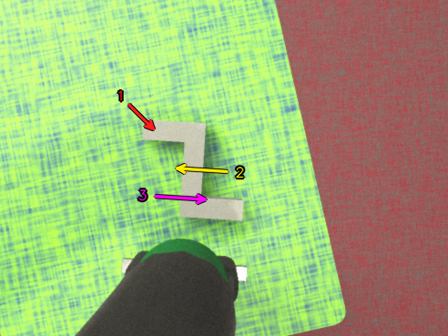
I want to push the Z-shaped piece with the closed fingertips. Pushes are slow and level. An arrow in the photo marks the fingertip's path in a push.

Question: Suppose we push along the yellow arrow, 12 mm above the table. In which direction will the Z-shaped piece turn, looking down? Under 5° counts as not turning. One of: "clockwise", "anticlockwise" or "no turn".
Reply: no turn
